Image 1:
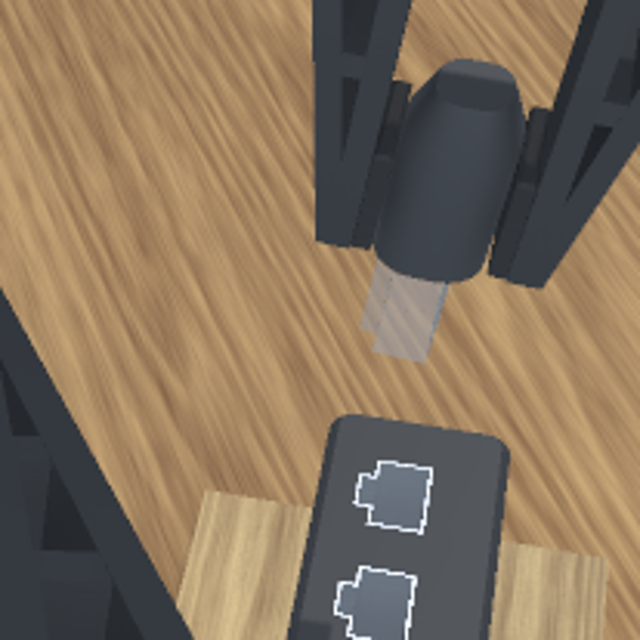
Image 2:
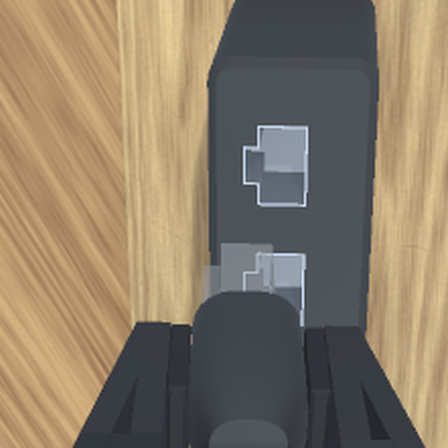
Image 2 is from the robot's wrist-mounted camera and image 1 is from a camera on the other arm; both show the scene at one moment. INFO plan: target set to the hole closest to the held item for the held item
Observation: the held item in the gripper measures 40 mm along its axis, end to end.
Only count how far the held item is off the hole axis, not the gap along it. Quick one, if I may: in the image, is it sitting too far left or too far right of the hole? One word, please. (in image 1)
left
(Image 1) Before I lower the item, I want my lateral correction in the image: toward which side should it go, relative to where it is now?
The right.
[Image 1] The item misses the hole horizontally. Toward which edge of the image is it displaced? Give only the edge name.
left
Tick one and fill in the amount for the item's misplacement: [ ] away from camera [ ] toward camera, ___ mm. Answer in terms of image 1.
Toward camera, 3.8 mm
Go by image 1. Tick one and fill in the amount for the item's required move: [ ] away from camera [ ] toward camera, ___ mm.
Away from camera, 3.8 mm
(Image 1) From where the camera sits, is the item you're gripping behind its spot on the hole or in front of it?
In front
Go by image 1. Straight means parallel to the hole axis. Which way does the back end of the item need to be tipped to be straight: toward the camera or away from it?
The back end needs to be tipped away from the camera.
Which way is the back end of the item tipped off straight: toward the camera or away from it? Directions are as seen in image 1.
The back end is tipped toward the camera.
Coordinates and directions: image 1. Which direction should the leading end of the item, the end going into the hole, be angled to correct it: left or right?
right
